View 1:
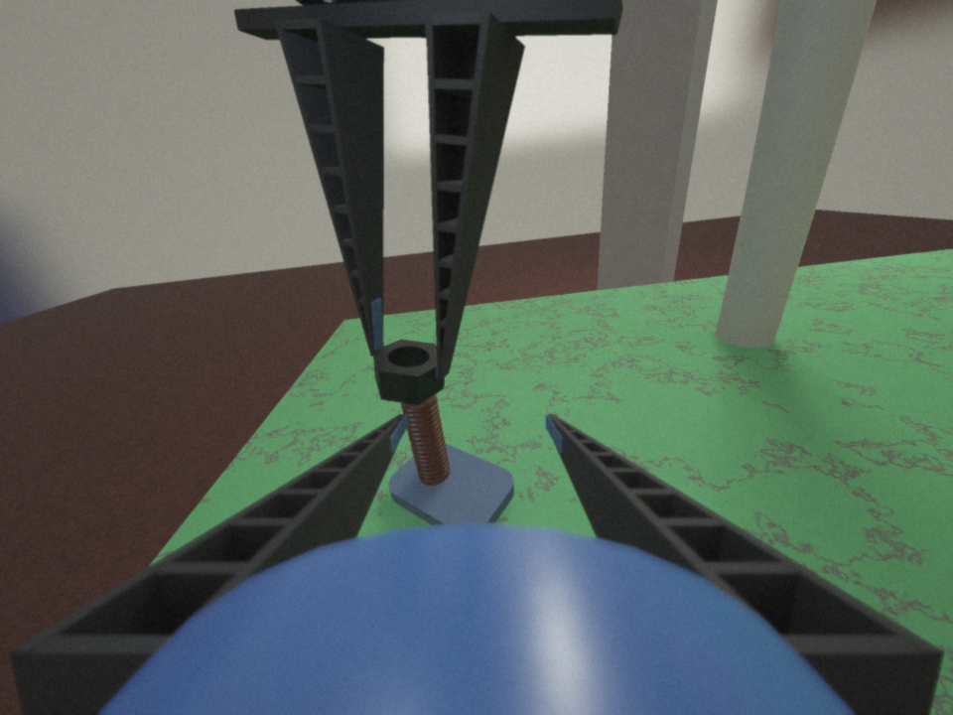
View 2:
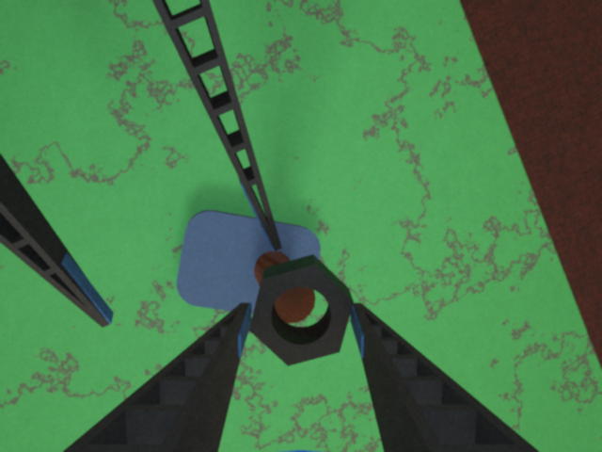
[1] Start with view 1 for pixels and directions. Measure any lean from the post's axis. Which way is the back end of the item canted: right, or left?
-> It's canted right.

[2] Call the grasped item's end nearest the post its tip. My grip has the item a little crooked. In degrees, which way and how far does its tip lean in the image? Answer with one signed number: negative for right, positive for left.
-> 9°

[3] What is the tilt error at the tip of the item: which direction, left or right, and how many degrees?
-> Left, 9°

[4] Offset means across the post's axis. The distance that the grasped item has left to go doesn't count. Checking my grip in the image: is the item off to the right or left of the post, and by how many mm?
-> Left, 3 mm

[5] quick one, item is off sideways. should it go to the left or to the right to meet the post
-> to the right

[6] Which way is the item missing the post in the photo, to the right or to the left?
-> It's missing it to the left.

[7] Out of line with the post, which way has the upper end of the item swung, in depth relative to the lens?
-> Toward the lens

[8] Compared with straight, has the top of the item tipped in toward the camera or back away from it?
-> It has tipped 6 degrees in toward the camera.

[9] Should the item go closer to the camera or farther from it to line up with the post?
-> Farther

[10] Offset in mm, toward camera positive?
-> 1 mm

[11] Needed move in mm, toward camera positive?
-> -1 mm
